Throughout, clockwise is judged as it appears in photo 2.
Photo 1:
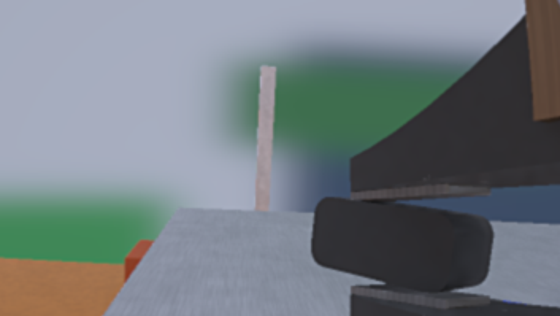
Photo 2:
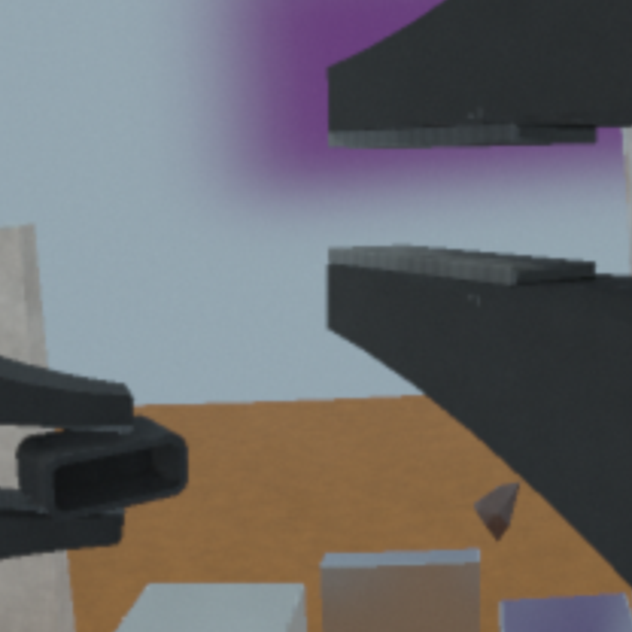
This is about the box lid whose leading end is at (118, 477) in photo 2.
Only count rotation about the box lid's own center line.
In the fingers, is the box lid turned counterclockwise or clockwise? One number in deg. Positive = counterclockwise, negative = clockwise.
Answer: +8.5
